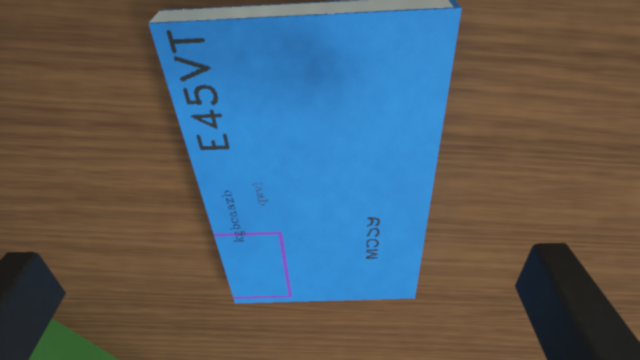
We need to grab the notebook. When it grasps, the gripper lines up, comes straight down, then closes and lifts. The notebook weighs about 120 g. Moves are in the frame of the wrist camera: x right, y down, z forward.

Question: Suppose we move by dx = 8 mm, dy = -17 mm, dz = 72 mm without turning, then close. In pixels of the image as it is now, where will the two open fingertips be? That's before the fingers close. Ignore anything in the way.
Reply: (186, 192) and (454, 186)

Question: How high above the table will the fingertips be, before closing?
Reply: 8 mm

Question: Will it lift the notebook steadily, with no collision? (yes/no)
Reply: yes
